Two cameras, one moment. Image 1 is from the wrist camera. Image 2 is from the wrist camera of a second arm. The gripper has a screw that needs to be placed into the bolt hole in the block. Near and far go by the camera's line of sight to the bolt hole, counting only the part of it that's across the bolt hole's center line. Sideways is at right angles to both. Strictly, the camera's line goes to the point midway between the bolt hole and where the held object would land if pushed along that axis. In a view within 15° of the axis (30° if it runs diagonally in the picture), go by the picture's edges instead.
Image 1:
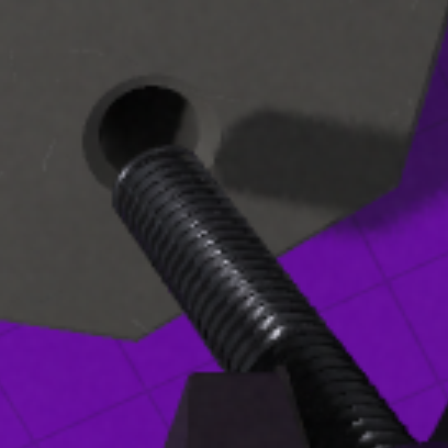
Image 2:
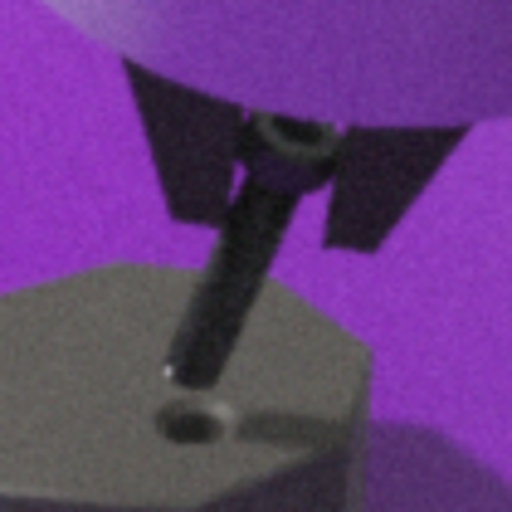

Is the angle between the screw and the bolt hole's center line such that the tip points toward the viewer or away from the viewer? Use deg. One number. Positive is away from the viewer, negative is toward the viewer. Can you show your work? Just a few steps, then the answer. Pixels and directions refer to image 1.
If it were straight, the screw would be seen about 22° from end-on
It's seen about 42° from end-on
Its rear end leans 42 - 22 = 20° away from the viewer, so its tip points toward the viewer
So: -20

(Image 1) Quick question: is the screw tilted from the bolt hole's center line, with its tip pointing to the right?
No

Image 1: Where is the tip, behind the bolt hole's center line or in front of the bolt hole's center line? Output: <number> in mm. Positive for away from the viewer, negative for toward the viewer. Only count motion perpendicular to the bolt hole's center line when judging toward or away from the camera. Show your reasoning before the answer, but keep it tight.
Image 1: tip at (156, 183), bolt hole at (151, 138)
Image 2: tip at (191, 370), bolt hole at (195, 420)
Let g be the gap along the axis, d the offset away from image 1's camera, and s the offset to the right in image 1
s ≈ -0.8 mm
In image 1 it looks 3.6 mm out along the axis: 0.35 g + 0.94 d + 0.01 s = 3.6
In image 2 it looks 6.8 mm out along the axis: 0.83 g - 0.53 d + 0.16 s = 6.8
Solving: g = 8.7 mm, d = 0.6 mm
So: 0.6
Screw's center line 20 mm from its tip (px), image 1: (264, 334)
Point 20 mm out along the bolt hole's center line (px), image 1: (181, 226)
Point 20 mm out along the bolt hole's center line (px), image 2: (196, 293)
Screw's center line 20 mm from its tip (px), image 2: (237, 267)
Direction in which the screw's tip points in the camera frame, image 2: [-0.41, 0.73, 0.55]
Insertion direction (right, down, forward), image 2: [-0.10, 0.90, 0.41]
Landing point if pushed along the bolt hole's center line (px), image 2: (191, 423)
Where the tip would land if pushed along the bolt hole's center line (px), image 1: (144, 147)
